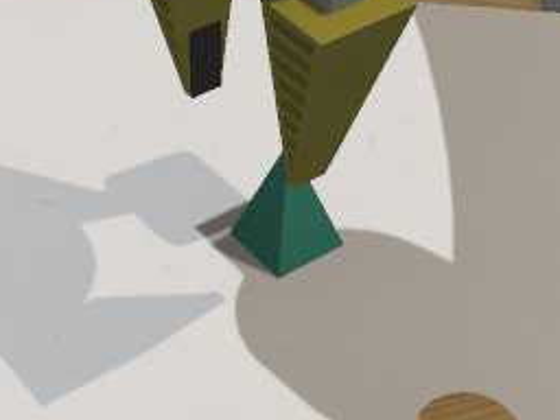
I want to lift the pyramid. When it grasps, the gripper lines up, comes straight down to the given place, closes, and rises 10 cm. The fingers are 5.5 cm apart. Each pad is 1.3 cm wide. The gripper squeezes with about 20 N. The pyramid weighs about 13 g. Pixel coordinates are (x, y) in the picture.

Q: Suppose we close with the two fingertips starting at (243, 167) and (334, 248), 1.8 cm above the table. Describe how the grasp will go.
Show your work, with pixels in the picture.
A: Way in: clear.
The fingers overlap it by 2.8 cm from their tips.
Width at the pads: 1.8 cm
Once gripped, the pads press on it about 20° from head-on.
Weight: about 13 g
Center of mass: (287, 215), 0.1 cm horizontally from the middle of where it's gripped
The pads can hold that.
Answer: It's held firmly, and lifts cleanly.
